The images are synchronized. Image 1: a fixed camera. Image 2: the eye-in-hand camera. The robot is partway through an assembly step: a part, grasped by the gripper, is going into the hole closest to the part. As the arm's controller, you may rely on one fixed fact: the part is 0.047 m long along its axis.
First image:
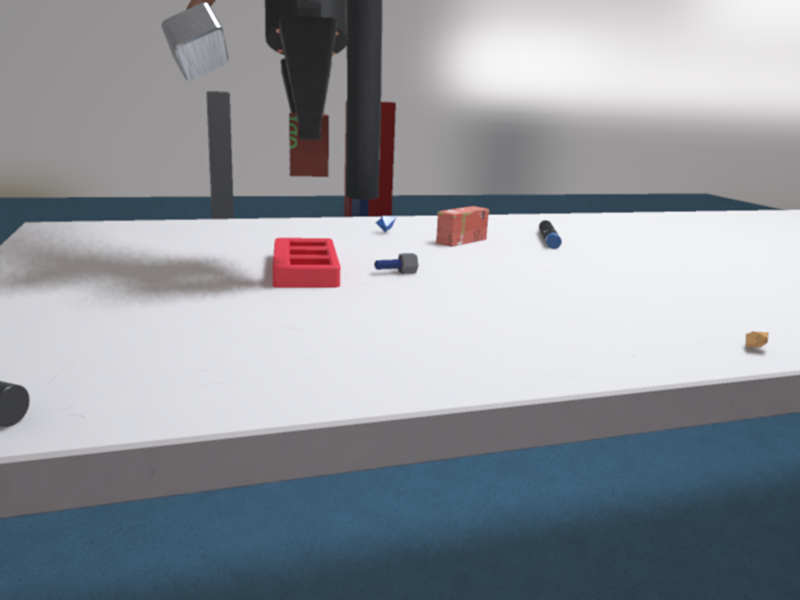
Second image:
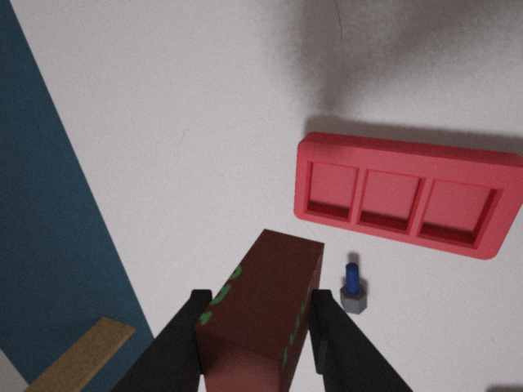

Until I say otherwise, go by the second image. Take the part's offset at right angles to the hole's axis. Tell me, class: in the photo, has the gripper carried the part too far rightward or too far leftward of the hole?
It has carried it too far leftward.

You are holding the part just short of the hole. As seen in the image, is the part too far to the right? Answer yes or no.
No
